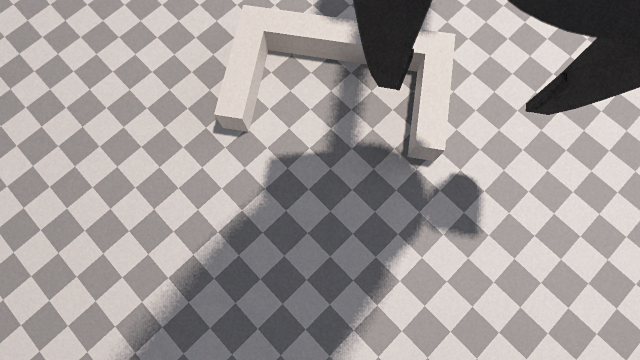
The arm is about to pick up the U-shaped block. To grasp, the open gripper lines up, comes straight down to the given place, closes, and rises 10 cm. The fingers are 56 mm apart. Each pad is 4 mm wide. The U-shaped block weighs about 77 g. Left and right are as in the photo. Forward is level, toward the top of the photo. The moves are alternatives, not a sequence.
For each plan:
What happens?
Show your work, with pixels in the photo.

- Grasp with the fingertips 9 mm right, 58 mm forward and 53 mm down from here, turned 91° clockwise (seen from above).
Open fingertips: (430, 93) and (441, 16)
Their height above the table: 13 mm
Way in: a finger hits the U-shaped block at (430, 89).
Answer: A finger hits the U-shaped block on the way in.

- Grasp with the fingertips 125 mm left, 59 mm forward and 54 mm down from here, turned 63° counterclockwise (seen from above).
Open fingertips: (194, 85) and (253, 24)
Their height above the table: 12 mm
Way in: a finger hits the U-shaped block at (255, 16).
Answer: A finger hits the U-shaped block on the way in.

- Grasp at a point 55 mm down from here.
Open fingertips: (381, 132) and (476, 149)
Their height above the table: 11 mm
Way in: clear.
The fingers overlap it by 9 mm from their tips.
Width at the pads: 16 mm
Once gripped, the pads press on it head-on.
Weight: about 77 g
Center of mass: (340, 65), 73 mm horizontally from the middle of where it's gripped
The pads can hold that.
Answer: It's held firmly, and lifts cleanly.

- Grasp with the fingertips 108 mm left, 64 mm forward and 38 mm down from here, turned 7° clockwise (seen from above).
Open fingertips: (204, 19) and (291, 43)
Their height above the table: 27 mm
Way in: clear.
Between the pads: nothing. They close 8 mm short of it.
Answer: The fingers miss it, and close on air.
